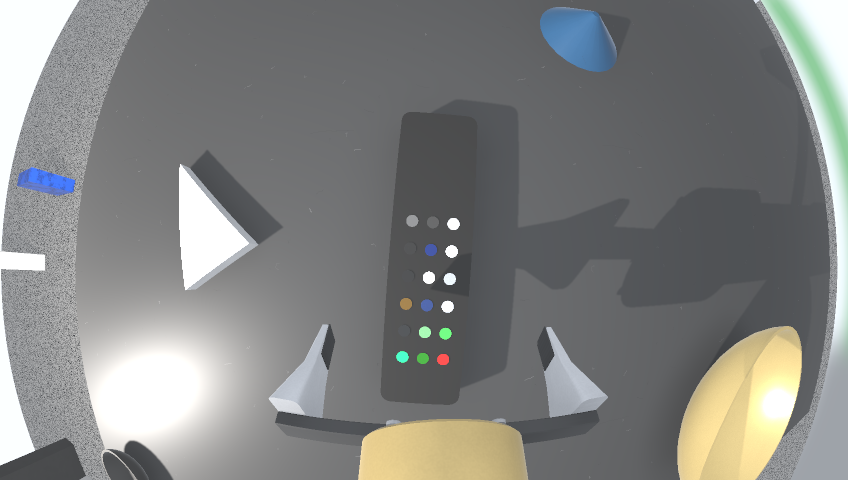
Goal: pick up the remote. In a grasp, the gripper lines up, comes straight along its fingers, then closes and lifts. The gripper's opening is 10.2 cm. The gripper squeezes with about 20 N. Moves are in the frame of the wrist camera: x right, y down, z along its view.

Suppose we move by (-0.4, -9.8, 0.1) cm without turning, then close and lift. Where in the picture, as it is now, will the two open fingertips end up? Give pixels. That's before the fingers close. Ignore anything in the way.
(326, 132) and (532, 139)

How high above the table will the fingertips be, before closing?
5.9 cm

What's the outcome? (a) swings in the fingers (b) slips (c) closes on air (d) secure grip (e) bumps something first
c

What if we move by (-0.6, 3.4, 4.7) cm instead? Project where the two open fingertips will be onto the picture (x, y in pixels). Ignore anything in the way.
(347, 361) and (503, 363)

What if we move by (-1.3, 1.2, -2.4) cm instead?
(291, 371) and (528, 378)

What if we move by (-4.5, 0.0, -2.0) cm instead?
(232, 336) and (454, 353)

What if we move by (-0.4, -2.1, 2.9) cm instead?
(339, 281) and (517, 285)

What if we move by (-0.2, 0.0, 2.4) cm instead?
(341, 320) and (522, 323)

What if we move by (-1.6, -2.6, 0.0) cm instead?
(300, 279) and (512, 285)
